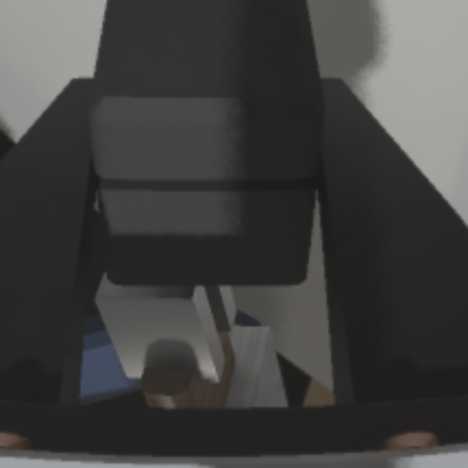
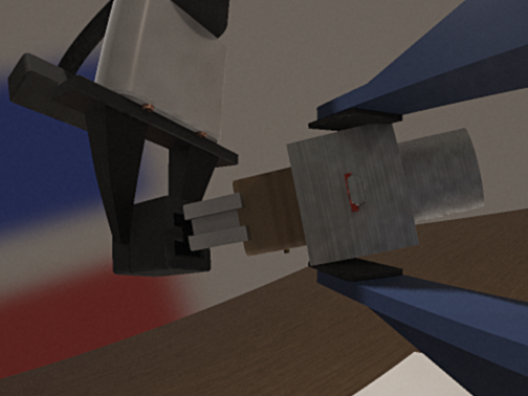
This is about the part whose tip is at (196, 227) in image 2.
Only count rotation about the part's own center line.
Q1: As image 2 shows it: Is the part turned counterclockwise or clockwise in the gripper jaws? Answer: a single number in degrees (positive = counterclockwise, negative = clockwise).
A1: -3
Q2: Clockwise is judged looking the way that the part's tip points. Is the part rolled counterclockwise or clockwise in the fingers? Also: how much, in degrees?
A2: 3° clockwise
